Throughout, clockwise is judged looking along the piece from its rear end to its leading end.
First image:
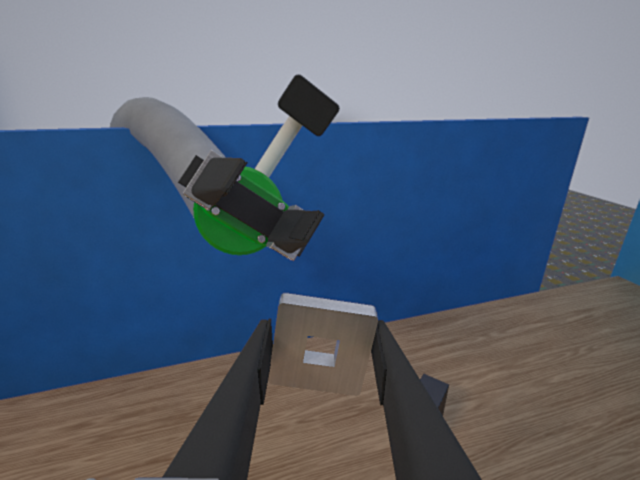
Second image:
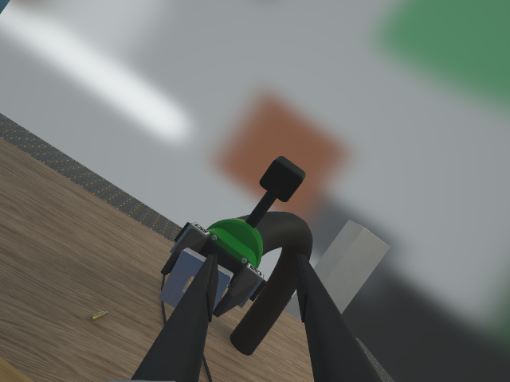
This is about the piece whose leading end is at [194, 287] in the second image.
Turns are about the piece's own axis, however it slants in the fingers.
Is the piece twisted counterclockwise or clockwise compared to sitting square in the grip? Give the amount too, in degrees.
clockwise, 9°

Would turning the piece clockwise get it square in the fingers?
no
